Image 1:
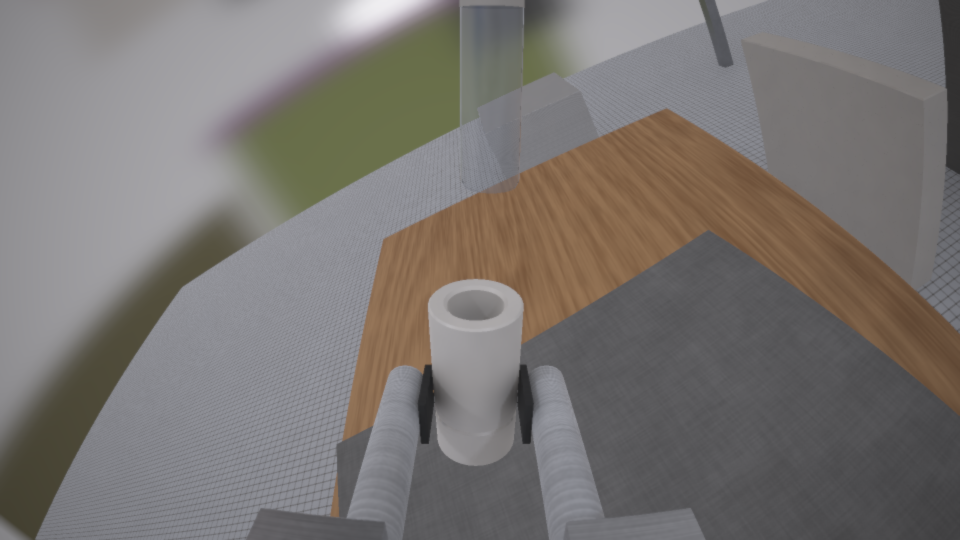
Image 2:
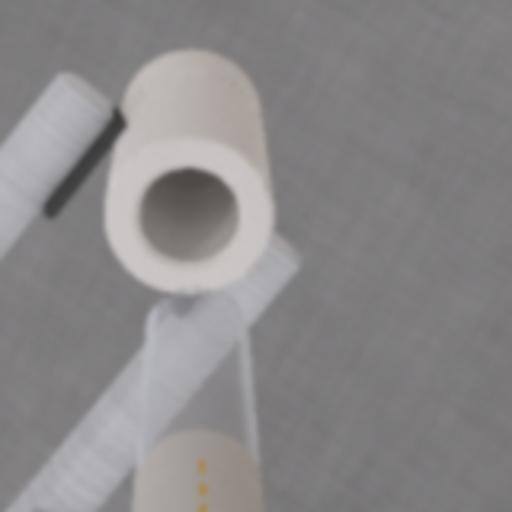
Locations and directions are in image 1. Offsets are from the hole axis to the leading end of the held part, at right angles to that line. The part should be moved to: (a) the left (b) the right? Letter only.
a

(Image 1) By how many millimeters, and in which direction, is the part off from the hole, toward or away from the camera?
1.5 mm toward the camera

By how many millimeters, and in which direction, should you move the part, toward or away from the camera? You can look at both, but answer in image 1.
1.5 mm away from the camera
